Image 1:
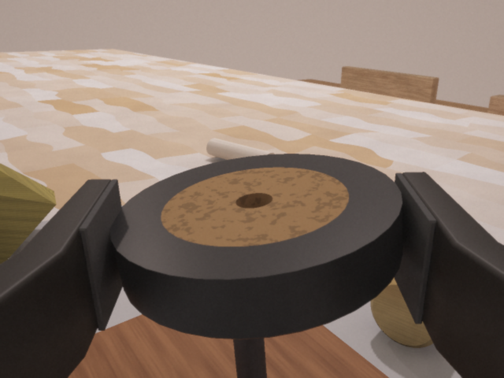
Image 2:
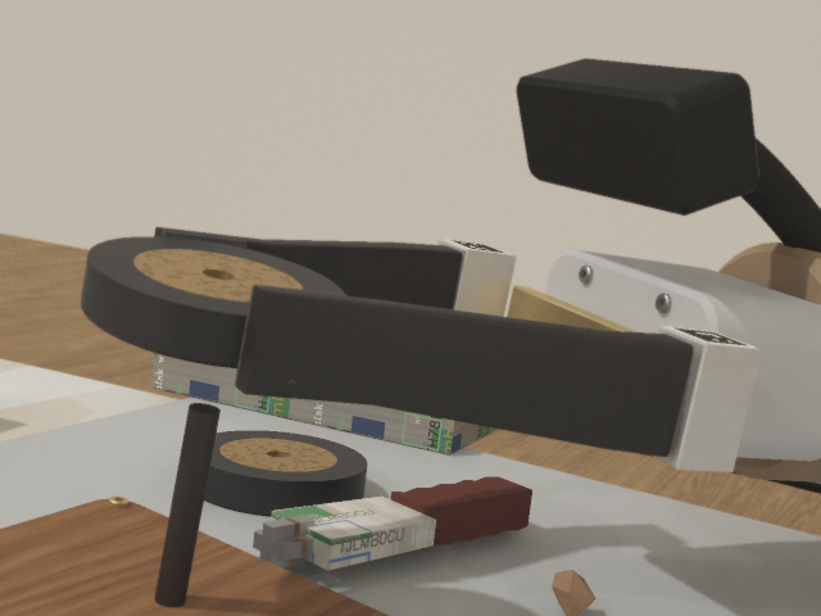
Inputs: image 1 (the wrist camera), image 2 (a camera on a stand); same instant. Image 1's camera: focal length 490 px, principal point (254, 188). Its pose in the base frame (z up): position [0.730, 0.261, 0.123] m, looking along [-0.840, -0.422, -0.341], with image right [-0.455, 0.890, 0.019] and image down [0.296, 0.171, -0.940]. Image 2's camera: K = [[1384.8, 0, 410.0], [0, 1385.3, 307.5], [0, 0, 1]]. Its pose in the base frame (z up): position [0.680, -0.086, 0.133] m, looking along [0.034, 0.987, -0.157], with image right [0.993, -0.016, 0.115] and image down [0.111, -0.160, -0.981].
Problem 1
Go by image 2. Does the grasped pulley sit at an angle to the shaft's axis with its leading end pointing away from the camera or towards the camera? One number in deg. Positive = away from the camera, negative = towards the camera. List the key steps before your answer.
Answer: If it were straight, the grasped pulley would be seen about 76° from end-on
It's seen about 73° from end-on
Its back end leans 76 - 73 = 3° towards the camera, so its leading end points away from the camera
=> 3
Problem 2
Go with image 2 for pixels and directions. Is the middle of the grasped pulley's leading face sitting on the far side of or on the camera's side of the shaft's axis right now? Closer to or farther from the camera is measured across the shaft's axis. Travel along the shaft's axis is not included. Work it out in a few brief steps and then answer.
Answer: Image 2: leading end at (210, 324), shaft at (204, 408)
Image 1: leading end at (260, 251), shaft at (247, 324)
Let g be the gap along the axis, d the offset away from image 2's camera, and s the offset to the right in image 2
s ≈ -2.1 mm
In image 2 it looks 18.6 mm out along the axis: 0.95 g + 0.3 d = 18.6
In image 1 it looks 4.2 mm across the axis (right is positive): 0.9 d - 0.44 s = 4.2
Solving: g = 18.4 mm, d = 3.6 mm
=> Far side
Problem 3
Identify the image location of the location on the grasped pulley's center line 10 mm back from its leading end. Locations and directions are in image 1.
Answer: (255, 208)
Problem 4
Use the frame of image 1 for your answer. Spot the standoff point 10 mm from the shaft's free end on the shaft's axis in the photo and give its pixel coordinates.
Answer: (243, 287)
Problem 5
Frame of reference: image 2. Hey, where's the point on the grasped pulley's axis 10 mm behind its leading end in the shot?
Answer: (217, 282)
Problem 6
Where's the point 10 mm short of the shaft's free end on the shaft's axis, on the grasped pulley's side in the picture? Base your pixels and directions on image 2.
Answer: (212, 366)
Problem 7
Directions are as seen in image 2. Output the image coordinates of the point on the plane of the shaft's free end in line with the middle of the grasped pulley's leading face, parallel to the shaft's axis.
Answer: (196, 402)
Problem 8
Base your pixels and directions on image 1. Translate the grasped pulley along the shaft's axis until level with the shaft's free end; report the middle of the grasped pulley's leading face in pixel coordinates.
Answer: (265, 321)
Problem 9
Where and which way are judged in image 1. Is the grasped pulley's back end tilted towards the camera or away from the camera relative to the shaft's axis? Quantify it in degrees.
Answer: Away, 1°
